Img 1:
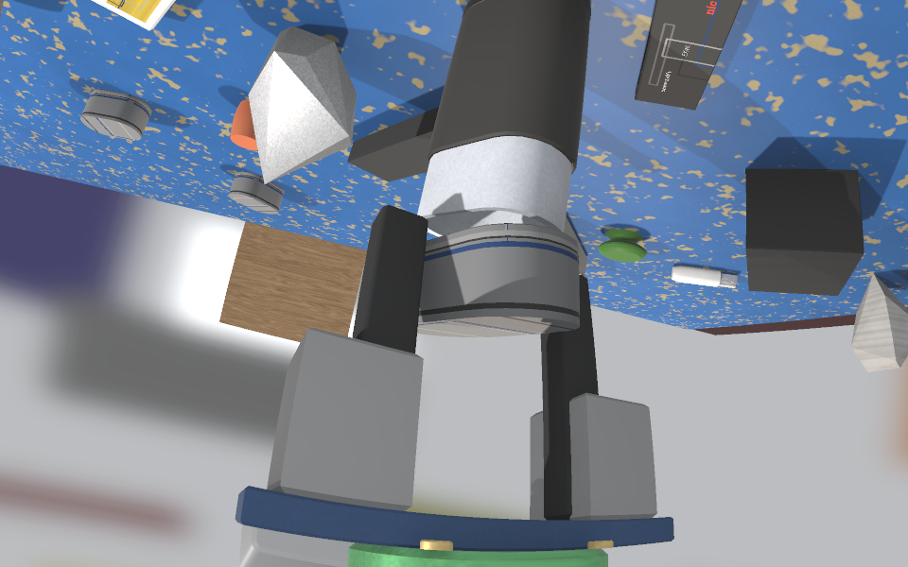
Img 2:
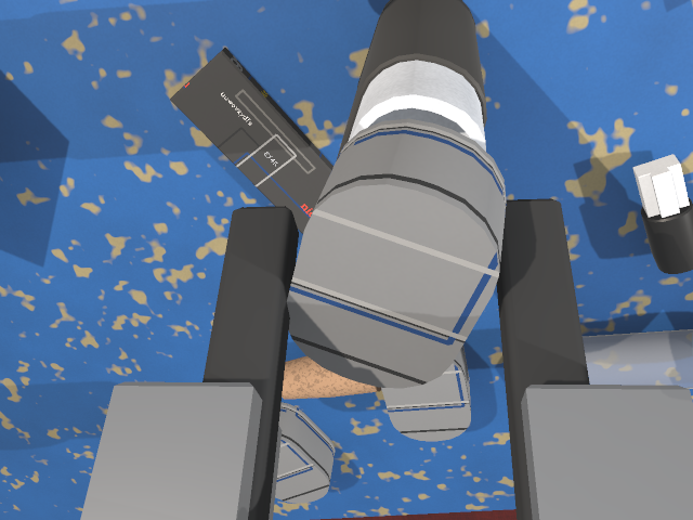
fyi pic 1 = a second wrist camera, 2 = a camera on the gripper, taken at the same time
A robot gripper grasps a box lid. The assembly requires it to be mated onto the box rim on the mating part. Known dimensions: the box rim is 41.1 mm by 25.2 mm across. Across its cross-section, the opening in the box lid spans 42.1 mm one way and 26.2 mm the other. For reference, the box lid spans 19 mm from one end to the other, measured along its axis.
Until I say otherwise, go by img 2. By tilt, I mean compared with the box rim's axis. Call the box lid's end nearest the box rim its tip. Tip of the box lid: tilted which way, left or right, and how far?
7° to the right

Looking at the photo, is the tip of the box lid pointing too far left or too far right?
It's pointing too far right.

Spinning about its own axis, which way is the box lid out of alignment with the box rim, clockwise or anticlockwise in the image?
It's out anticlockwise.

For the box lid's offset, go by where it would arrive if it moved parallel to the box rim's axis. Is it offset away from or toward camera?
Away

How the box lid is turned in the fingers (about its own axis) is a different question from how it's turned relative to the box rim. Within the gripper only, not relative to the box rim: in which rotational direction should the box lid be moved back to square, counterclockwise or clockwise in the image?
Counterclockwise

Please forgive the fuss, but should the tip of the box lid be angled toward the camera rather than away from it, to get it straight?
No

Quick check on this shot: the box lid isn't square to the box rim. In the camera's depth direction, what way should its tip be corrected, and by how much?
Away from the camera, 6°
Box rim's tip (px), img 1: [486, 229]
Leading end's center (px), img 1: [485, 251]
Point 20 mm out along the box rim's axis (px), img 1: [471, 305]
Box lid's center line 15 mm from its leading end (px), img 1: [484, 311]
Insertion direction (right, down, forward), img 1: [0.19, -0.97, 0.18]
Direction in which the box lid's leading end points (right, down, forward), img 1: [0.04, -0.98, 0.21]
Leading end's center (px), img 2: [402, 229]
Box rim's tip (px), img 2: [401, 196]
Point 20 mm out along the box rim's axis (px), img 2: [395, 256]
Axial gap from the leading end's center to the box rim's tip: 6.6 mm
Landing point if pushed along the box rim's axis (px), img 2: [404, 211]
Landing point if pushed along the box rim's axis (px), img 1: [490, 226]
